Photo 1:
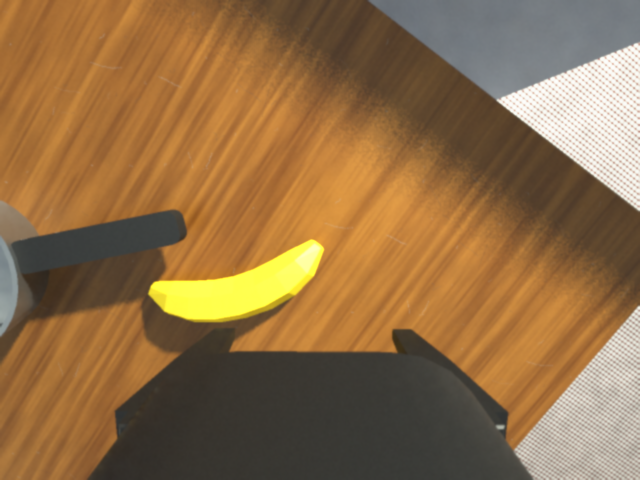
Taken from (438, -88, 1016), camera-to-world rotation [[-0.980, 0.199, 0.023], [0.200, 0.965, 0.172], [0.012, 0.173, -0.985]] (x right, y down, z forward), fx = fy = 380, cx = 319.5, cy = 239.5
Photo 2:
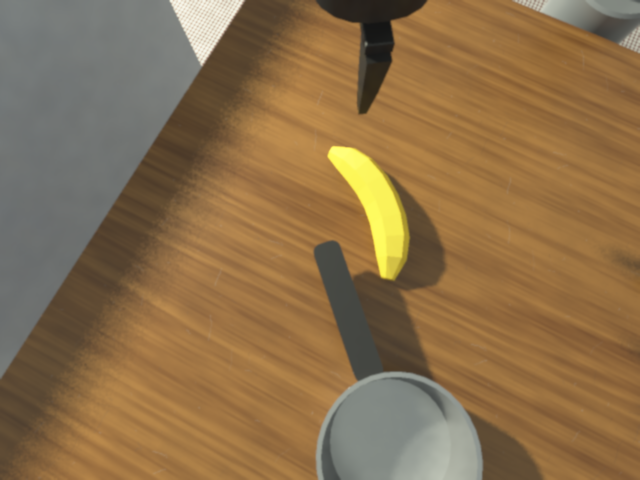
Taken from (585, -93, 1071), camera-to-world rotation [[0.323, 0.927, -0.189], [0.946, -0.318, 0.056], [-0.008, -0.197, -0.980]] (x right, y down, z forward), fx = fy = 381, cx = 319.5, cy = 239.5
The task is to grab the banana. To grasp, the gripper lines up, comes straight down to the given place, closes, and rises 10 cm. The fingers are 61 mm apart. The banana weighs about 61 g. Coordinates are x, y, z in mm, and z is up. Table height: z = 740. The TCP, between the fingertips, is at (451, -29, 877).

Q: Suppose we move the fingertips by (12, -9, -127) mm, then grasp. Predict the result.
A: It slips out of the fingers as they lift.
